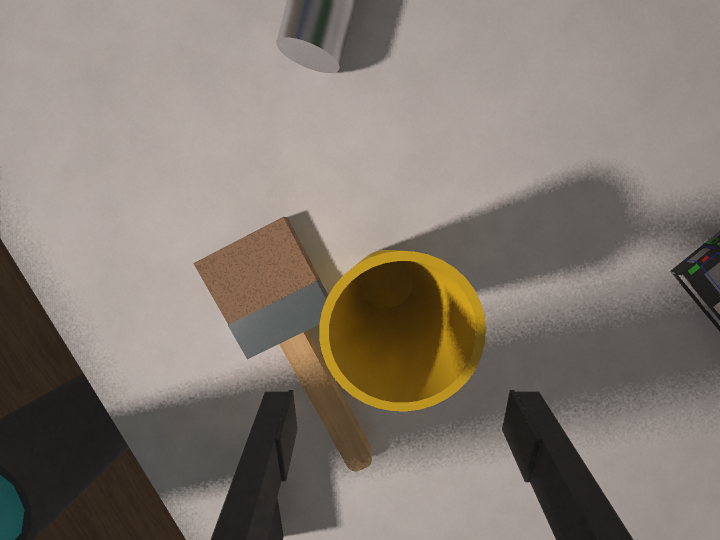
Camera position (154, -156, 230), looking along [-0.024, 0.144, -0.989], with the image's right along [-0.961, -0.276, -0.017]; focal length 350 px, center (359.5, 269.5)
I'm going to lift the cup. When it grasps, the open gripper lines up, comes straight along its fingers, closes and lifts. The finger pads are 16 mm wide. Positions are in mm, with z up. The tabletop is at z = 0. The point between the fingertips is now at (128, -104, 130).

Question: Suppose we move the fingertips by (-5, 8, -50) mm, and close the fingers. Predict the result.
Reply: It slips out as the fingers close.

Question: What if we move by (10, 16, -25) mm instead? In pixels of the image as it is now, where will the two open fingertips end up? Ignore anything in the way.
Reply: (274, 404) and (441, 404)

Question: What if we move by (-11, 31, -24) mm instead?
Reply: (316, 454) and (481, 455)
